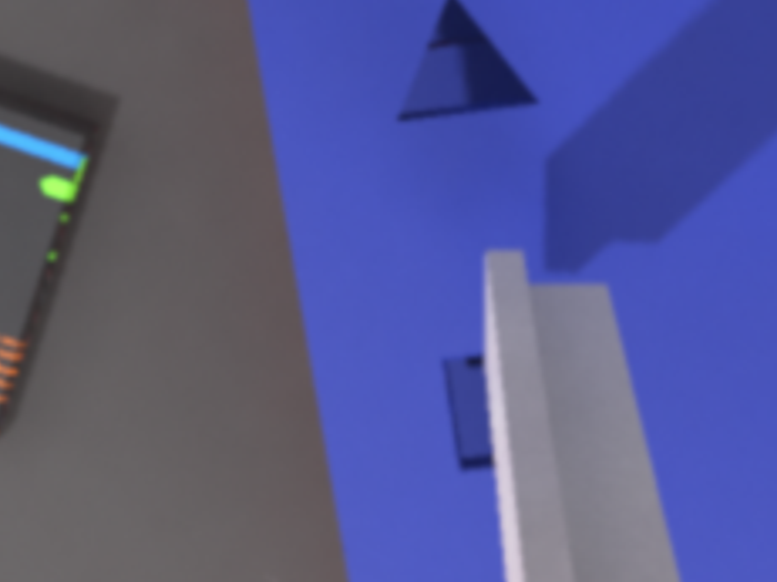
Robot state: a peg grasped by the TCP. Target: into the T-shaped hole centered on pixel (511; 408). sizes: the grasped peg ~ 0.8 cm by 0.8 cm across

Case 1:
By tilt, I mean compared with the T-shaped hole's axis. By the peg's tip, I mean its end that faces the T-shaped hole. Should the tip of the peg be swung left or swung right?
It should be swung right.

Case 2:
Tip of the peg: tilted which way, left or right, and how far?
3° to the left

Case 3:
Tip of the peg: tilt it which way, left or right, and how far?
3° to the right

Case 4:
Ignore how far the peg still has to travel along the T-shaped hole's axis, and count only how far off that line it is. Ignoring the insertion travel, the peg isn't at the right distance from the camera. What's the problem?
It's too close to the camera.

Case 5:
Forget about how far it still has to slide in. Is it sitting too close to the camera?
Yes

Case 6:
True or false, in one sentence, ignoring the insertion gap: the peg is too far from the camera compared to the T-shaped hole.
False, it is not too far from the camera.

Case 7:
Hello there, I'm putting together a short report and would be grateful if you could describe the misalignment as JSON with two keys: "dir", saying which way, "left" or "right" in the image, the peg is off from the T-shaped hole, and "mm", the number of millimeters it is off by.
{"dir": "right", "mm": 2.3}

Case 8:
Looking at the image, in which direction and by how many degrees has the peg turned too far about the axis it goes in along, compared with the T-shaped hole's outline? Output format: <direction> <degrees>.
clockwise 8

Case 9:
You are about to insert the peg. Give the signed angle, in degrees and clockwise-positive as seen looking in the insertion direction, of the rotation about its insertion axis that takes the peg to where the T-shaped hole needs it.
-8°
